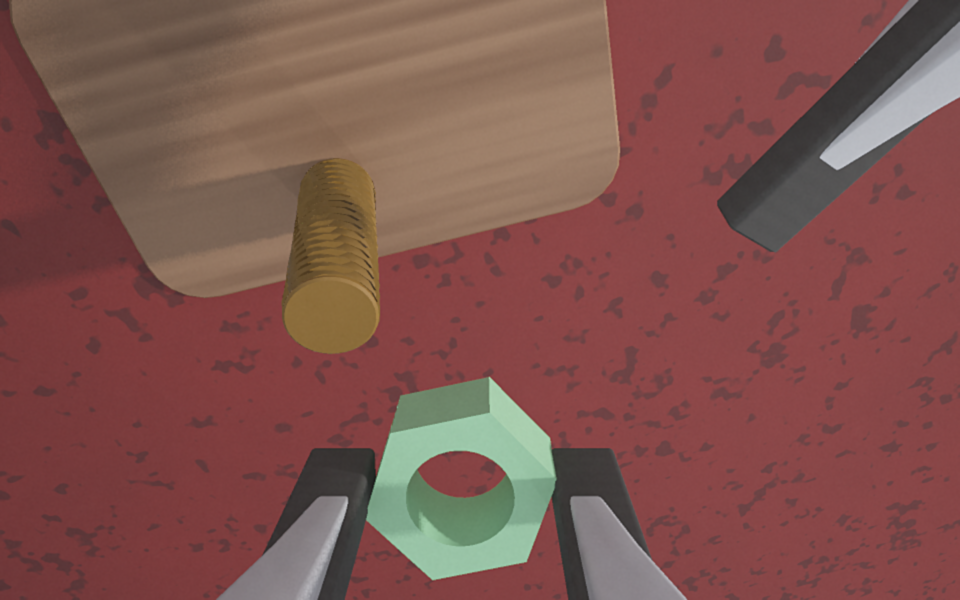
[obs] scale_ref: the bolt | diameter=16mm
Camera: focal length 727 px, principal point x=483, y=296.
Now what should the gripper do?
Tilt the held nut's tail end 8° right and 18° to the far side, pivoting on its leading end. Move the held nut 20.0 mm left and 21.2 mm to the near side. Then slide it straight on.
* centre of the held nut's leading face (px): x=462, y=454
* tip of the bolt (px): x=330, y=318
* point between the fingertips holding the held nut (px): x=462, y=466
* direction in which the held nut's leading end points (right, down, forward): [0.00, -0.28, 0.96]
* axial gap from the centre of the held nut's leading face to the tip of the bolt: 12.1 mm
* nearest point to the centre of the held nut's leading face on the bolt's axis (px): x=328, y=366
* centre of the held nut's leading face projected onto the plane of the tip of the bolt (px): x=455, y=405
